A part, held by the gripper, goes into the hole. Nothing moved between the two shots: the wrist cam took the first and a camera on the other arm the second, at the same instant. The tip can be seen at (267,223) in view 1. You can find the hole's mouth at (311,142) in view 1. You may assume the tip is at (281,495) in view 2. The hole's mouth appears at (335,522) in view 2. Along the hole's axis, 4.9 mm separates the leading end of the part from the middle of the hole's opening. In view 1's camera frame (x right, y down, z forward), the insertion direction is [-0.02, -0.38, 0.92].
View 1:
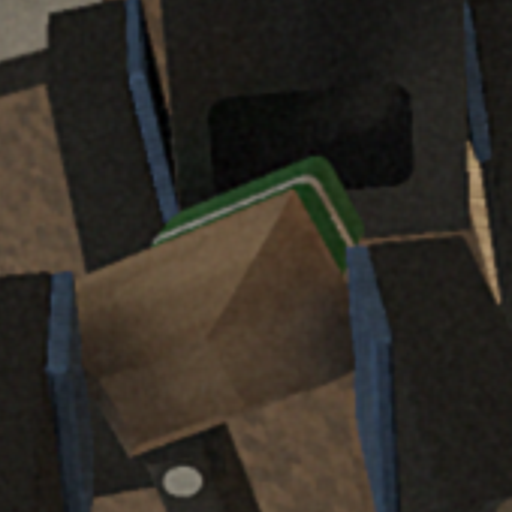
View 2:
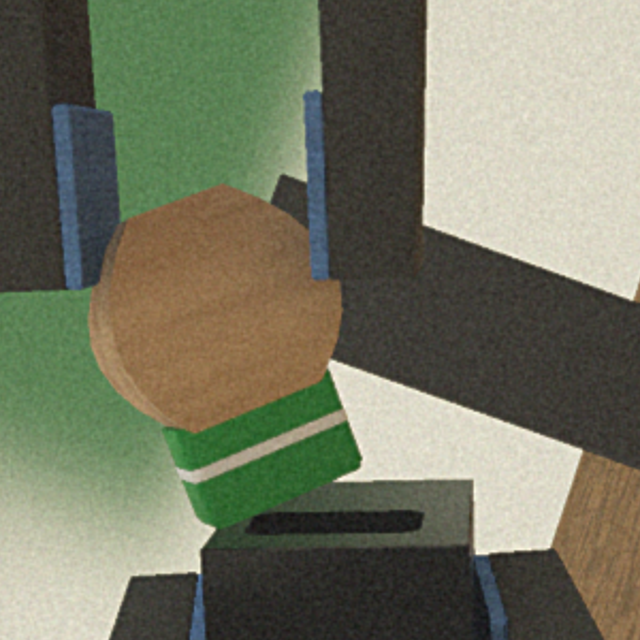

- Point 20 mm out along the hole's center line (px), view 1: (330,219)
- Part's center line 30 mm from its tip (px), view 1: (187,364)
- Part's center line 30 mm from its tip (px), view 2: (186,249)
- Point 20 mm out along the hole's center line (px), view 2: (328,357)
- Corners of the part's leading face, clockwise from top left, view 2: (201,522), (338,463), (364,467), (219,530)
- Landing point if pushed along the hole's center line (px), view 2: (283,536)
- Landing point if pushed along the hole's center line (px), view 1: (264,204)
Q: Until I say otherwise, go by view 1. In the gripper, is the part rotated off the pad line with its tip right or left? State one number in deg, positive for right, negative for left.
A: 18
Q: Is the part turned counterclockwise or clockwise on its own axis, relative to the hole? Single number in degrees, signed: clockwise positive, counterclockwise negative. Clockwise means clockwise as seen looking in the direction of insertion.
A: -25
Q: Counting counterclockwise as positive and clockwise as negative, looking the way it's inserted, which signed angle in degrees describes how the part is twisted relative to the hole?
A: 25°
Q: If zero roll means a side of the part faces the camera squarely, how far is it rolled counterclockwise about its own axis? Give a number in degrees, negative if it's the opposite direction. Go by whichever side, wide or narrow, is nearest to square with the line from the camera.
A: -35
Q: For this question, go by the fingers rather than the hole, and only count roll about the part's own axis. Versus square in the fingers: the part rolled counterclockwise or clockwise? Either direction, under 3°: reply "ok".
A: Counterclockwise
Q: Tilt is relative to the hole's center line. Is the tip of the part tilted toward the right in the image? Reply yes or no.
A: yes
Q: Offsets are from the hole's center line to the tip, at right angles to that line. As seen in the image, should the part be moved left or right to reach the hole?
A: Right
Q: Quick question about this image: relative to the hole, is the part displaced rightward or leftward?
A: It's displaced leftward.
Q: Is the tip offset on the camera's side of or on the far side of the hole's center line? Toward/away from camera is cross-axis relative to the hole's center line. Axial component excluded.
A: Far side
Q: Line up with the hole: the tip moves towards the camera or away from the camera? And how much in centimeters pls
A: Towards, 0.6 cm
